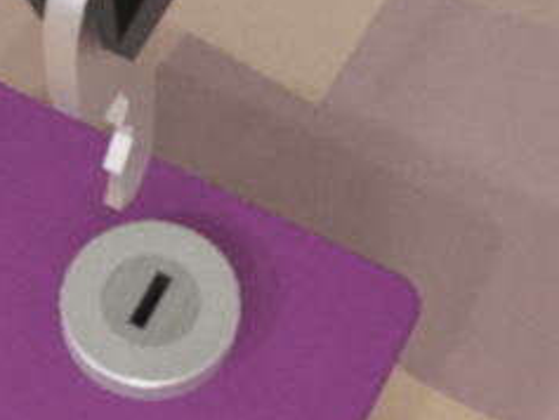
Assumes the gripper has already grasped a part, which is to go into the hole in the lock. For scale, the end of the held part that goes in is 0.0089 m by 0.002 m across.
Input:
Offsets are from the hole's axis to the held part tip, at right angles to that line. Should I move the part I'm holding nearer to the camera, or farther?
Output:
I should move it nearer.
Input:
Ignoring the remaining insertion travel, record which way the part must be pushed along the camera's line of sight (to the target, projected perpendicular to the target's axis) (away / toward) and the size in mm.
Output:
Toward, 1.7 mm
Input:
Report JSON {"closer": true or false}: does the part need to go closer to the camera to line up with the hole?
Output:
{"closer": true}
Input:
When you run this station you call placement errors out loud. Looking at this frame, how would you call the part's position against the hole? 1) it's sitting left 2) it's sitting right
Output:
1
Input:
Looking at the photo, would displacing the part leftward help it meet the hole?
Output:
No
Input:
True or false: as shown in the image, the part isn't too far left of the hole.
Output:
False
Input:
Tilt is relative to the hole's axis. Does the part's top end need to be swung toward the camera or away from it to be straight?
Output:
The top end needs to be swung away from the camera.
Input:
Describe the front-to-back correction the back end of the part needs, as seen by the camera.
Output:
Leaning away from the camera
